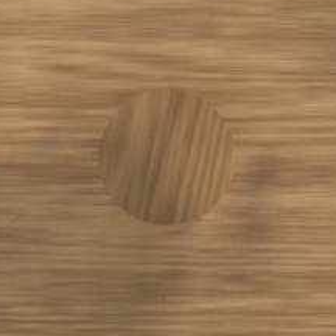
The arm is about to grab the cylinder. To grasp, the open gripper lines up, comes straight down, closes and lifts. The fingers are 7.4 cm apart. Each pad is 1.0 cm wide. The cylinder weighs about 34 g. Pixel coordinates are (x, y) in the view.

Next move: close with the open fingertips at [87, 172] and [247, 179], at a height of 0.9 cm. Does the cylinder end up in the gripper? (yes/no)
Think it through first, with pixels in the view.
Way in: clear.
The fingers overlap it by 1.1 cm from their tips.
Width at the pads: 5.8 cm
Once gripped, the pads press on it about 10° from head-on.
Weight: about 34 g
Center of mass: [168, 157], 0.8 cm horizontally from the middle of where it's gripped
The pads can hold that.
Answer: yes
